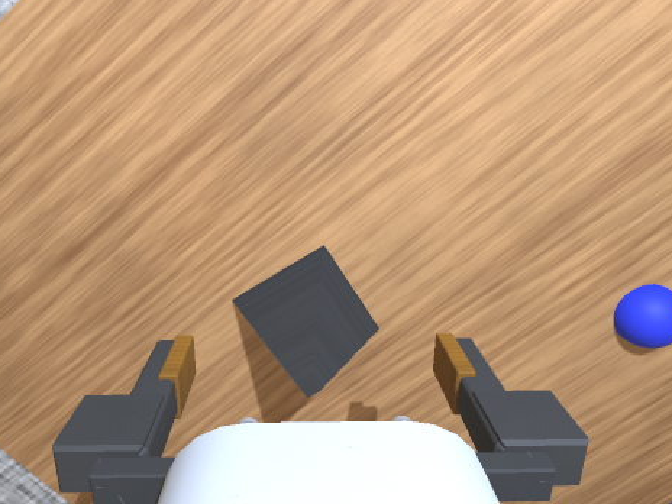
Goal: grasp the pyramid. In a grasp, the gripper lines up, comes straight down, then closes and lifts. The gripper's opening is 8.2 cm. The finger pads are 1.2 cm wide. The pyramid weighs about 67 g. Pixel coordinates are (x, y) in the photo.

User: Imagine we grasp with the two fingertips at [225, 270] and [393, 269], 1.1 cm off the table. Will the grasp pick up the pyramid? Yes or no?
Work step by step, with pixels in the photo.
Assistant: Way in: clear.
The fingers overlap it by 1.5 cm from their tips.
They meet a corner or a slope.
That's too steep for friction to hold.
Answer: No
